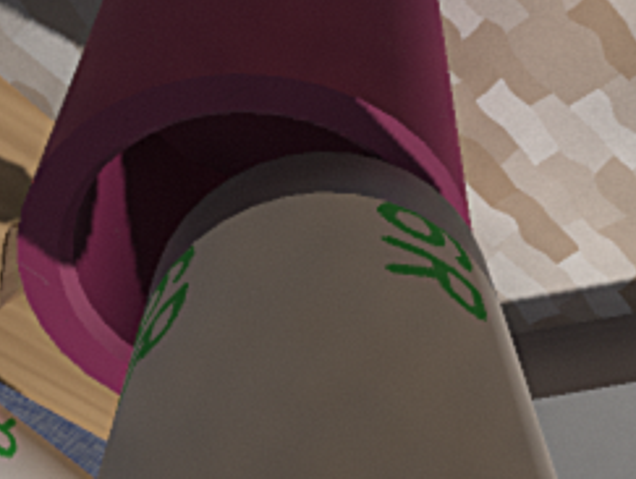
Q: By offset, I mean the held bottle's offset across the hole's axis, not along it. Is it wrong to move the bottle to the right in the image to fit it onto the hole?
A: Yes

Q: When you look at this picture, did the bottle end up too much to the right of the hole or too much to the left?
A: right

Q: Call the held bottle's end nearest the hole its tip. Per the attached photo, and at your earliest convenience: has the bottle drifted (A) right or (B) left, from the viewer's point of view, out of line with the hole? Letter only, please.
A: A

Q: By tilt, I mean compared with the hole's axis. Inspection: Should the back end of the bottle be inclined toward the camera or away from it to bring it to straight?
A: The back end should be inclined 17° away from the camera.

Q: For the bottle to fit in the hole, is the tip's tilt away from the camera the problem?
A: Yes

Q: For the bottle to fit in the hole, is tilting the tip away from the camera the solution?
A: No

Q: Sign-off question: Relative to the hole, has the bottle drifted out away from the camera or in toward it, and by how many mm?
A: Out away from the camera, 1.0 mm

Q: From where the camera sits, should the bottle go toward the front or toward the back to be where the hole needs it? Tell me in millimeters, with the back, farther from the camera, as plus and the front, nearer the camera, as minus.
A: -1.0 mm

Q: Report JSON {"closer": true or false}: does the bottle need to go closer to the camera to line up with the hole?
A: {"closer": true}
